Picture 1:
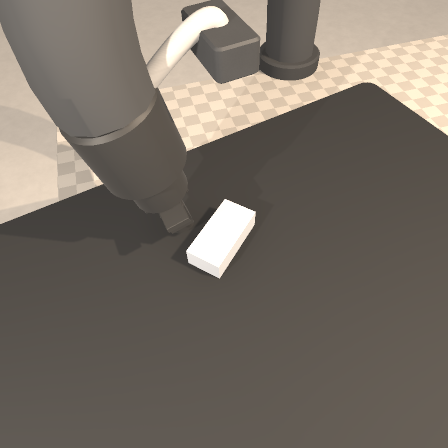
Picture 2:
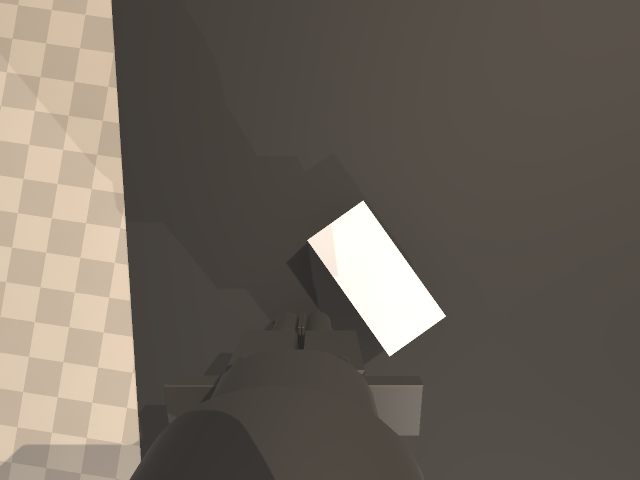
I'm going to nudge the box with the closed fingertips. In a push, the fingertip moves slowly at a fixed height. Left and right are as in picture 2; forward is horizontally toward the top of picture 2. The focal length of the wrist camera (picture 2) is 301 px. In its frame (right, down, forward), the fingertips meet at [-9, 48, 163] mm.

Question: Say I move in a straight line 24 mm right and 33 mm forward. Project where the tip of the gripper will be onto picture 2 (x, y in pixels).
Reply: [348, 268]

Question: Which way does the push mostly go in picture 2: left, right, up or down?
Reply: up

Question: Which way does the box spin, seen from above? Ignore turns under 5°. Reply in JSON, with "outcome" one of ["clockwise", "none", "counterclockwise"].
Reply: {"outcome": "clockwise"}

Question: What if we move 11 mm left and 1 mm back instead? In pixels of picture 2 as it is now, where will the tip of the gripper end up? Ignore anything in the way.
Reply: [283, 331]
